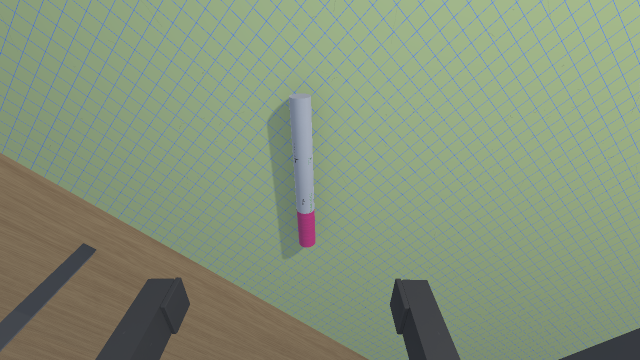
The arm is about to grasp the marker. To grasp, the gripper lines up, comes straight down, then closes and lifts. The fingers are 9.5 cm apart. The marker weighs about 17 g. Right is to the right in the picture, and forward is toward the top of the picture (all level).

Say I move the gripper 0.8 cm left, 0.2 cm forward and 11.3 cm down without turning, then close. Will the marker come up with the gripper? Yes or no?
No
